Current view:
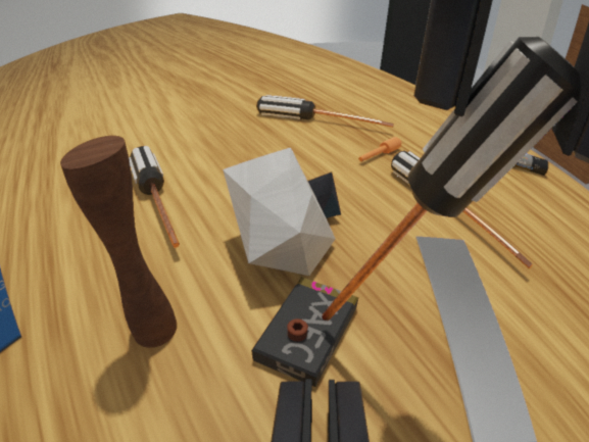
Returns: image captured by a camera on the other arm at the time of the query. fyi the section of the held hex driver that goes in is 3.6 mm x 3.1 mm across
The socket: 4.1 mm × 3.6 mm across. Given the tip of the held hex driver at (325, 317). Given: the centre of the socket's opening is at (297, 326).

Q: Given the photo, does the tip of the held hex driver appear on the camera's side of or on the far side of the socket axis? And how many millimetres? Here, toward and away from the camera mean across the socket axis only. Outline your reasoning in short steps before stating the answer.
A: Lower end at (325, 317), socket at (297, 326)
Gap along the axis ≈ 2.6 mm
Pushed straight in, it lands at (324, 321)
Its miss has a component of 6.2 px away from the camera
Scale that way ≈ 2.04 px/mm
Offset = 6.2 / 2.04 = 3.0 mm
=> 3.0 mm to the far side
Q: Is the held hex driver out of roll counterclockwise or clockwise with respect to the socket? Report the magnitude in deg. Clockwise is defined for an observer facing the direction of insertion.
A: Hard to tell from this view: somewhere between 16 deg clockwise and 17 deg counterclockwise. I'd look again from closer, or from another side.
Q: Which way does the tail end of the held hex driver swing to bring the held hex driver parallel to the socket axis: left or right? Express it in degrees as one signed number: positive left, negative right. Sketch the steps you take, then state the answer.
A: Lower end at (325, 317)
50 mm back along its center line: (395, 237)
If it were straight, that would be at (337, 207)
The difference has a component of 59.0 px right
At about 3.48 px/mm, that's 59.0 / 3.48 = 17.0 mm
Its tail end leans asin(17.0 / 50) = 20° that way, so its lower end points left
=> 20
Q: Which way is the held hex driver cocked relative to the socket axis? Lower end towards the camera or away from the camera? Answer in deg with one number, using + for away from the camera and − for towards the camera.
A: 9
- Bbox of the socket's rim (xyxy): [292, 322, 302, 330]
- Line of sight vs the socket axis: 38 deg
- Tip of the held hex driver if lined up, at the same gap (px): (297, 322)
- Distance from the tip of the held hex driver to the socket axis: 10.7 mm
